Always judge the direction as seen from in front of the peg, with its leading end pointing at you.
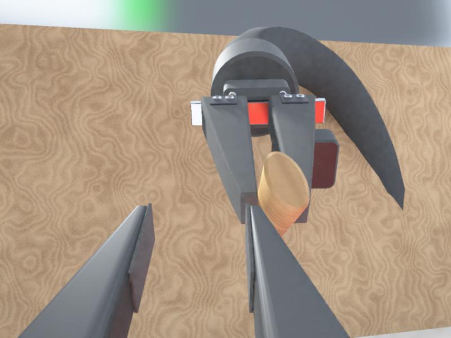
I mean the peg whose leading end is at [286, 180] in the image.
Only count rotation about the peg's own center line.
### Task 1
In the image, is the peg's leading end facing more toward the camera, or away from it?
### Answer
toward
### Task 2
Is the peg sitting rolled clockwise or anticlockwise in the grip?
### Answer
anticlockwise
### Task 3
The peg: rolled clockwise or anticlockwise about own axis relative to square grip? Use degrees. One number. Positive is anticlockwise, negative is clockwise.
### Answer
25
